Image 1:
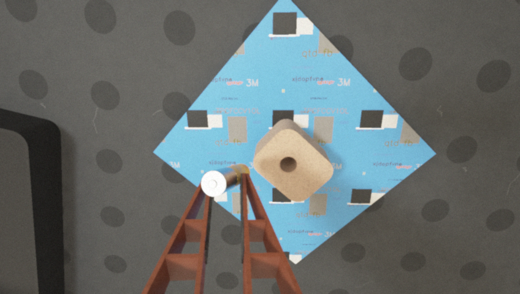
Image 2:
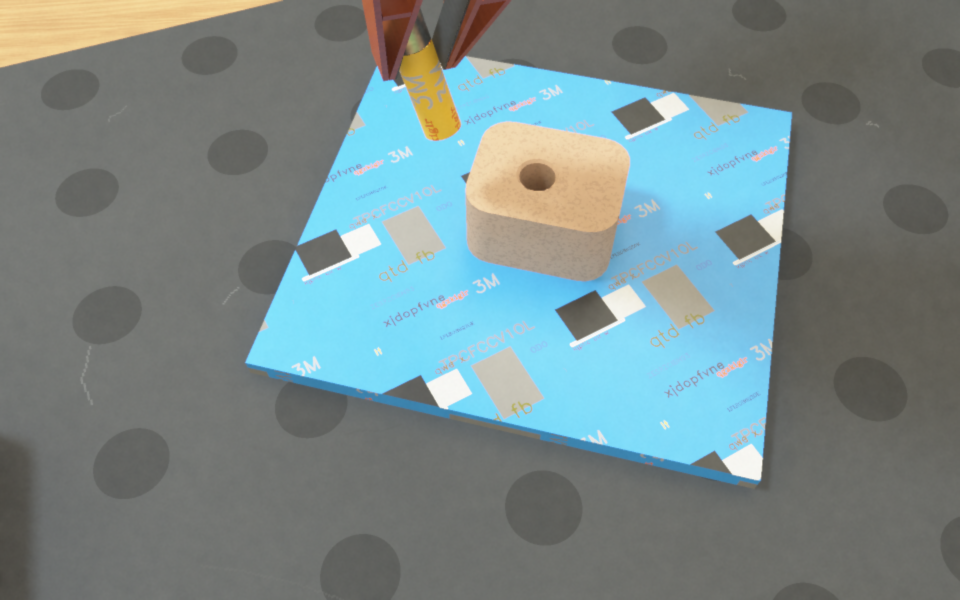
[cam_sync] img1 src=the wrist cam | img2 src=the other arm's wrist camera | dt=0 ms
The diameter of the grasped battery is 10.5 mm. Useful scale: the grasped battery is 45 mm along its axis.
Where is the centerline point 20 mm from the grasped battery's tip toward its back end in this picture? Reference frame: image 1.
[230, 176]

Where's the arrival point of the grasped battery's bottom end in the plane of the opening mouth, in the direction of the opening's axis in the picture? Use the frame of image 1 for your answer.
[246, 154]

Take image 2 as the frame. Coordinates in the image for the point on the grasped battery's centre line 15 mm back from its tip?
[425, 83]

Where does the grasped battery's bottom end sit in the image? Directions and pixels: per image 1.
[241, 172]

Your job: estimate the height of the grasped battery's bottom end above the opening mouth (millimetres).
27

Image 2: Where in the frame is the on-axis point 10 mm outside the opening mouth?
[539, 152]

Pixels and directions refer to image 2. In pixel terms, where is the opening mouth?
[537, 175]

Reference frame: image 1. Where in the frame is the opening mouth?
[288, 165]

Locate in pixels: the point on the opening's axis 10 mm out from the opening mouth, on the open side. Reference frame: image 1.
[289, 171]

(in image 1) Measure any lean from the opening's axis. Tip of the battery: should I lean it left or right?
Left.

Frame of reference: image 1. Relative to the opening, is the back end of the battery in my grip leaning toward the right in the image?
No

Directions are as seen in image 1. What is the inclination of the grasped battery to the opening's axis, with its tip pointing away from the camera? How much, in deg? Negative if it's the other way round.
19

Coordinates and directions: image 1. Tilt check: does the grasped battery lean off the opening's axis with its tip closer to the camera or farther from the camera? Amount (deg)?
19° farther

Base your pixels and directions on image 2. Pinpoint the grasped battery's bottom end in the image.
[443, 130]

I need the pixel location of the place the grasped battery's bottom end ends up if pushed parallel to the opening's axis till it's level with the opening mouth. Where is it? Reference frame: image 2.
[446, 193]

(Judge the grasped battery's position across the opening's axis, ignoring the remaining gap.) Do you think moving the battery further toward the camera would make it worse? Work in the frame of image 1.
Yes

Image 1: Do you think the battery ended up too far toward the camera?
Yes

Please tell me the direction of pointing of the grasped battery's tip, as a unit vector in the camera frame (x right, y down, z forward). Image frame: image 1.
[0.18, -0.02, 0.98]

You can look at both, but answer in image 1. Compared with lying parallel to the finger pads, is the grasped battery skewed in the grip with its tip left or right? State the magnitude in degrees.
17° right
